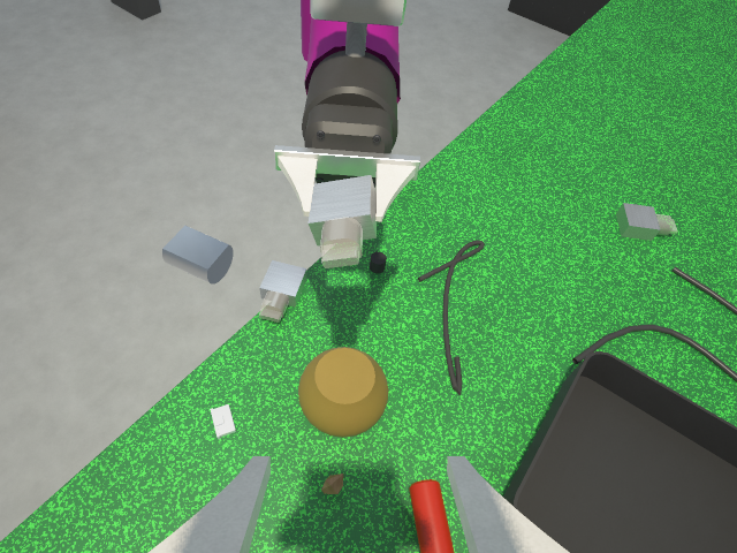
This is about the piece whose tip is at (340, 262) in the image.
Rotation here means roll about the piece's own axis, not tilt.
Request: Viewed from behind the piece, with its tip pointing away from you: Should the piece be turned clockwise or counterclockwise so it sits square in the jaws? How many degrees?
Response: Counterclockwise, 17°
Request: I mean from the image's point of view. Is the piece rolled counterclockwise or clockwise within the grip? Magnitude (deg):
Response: Counterclockwise, 17°
